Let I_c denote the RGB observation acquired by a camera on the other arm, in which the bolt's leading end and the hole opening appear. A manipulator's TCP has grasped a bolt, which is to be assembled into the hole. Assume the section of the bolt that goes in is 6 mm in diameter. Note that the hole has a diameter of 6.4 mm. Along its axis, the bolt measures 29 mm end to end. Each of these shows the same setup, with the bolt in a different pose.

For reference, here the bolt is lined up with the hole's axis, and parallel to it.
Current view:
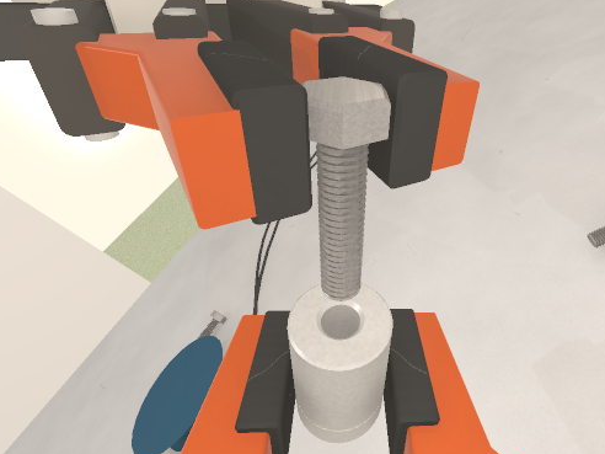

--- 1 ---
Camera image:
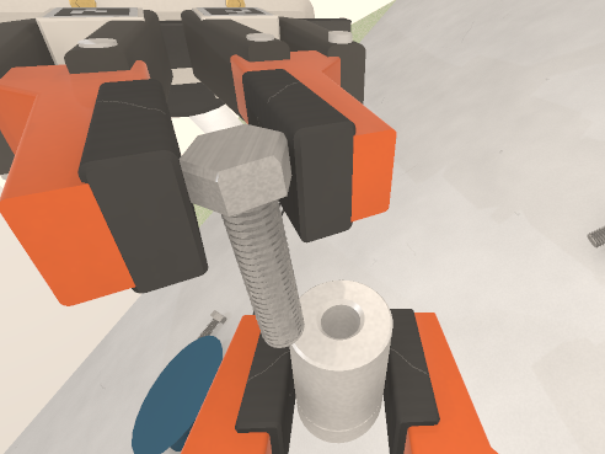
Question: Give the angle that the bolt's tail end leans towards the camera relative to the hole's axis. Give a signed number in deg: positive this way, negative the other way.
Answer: 1
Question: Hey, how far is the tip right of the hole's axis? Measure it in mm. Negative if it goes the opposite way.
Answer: -9
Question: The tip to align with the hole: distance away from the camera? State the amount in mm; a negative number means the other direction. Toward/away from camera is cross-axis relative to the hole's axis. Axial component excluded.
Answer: 3
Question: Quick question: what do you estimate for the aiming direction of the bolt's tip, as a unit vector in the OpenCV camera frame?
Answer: [0.02, 0.82, 0.58]
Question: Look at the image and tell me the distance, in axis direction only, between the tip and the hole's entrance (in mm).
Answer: 4

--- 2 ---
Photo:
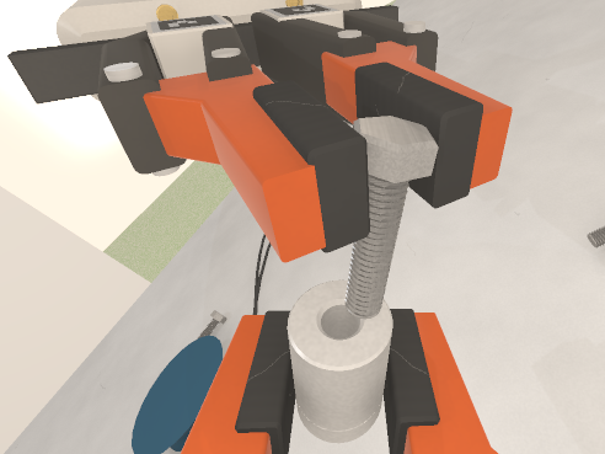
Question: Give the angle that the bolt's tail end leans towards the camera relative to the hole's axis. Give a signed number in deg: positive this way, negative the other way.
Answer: -3
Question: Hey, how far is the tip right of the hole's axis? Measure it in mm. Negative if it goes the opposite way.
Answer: 3
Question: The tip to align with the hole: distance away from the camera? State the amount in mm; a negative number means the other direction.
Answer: -1
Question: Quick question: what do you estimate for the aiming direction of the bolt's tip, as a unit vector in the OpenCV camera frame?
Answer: [-0.13, 0.86, 0.50]
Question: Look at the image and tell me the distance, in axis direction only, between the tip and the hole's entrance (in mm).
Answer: 3

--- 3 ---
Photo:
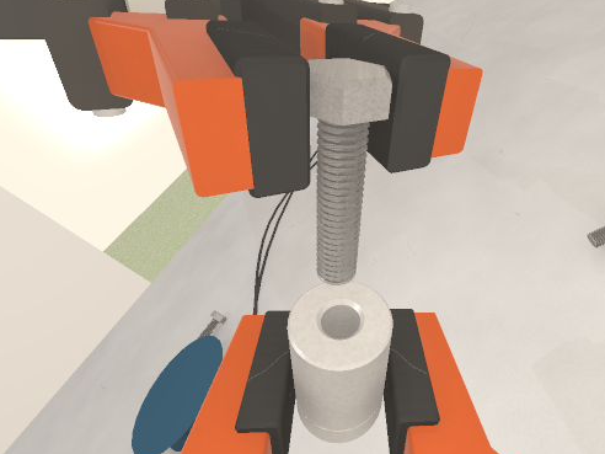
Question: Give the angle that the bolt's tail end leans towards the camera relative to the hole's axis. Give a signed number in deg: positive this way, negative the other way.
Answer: -1
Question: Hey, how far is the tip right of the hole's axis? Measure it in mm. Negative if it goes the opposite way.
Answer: -1
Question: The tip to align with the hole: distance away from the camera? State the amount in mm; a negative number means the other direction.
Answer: -1
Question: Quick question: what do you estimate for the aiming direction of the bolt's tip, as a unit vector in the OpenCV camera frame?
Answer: [-0.08, 0.84, 0.53]
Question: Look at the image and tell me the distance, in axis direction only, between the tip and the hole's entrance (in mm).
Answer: 9

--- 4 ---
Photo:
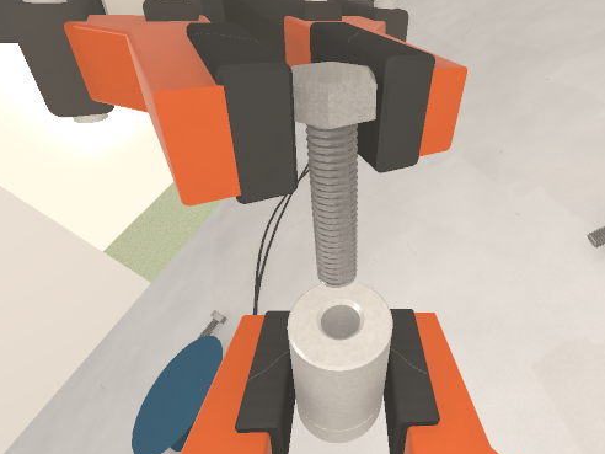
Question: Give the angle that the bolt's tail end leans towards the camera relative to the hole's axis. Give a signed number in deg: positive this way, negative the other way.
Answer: -1
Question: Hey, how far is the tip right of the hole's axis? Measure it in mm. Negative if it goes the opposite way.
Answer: -1
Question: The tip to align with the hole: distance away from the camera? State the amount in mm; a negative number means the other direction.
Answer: -1
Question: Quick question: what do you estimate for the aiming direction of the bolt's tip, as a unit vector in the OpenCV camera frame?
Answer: [-0.02, 0.84, 0.54]
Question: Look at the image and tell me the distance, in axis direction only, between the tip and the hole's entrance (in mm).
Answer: 9
